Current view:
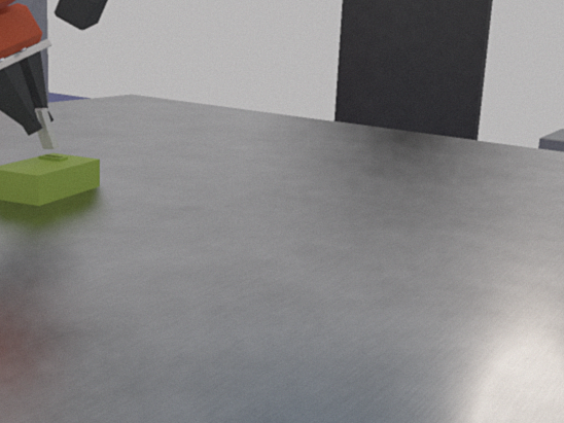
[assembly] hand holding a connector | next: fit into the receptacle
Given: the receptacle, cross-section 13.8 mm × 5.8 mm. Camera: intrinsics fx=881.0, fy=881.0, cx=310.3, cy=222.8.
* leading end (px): (50, 147)
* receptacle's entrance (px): (53, 156)
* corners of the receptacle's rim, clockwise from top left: (42, 155), (47, 154), (63, 156), (59, 158)
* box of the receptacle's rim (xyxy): [42, 154, 63, 158]
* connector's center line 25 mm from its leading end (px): (39, 113)
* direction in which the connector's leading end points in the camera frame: [0.21, 0.91, 0.35]
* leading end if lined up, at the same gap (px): (53, 148)
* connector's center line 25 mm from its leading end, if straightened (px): (50, 112)
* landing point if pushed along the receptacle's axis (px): (50, 155)
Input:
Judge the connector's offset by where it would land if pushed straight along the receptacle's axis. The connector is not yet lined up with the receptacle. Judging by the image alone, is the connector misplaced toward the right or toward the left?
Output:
Toward the left
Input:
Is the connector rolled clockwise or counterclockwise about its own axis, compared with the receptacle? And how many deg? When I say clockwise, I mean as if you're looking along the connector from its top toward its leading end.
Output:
clockwise, 17.2°
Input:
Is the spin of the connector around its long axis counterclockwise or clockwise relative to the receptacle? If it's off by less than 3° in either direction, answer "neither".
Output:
clockwise
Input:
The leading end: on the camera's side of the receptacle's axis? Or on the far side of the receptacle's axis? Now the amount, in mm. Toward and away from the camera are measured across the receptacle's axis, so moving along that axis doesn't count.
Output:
Unclear from this view: somewhere between 2.0 mm to the camera's side and 14.0 mm to the far side. I'd look again from closer, or from another side.
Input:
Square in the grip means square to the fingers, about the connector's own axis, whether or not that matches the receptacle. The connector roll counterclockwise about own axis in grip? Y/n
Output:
no
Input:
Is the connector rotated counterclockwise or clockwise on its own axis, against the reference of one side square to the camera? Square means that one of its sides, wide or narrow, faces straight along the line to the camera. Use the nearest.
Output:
counterclockwise
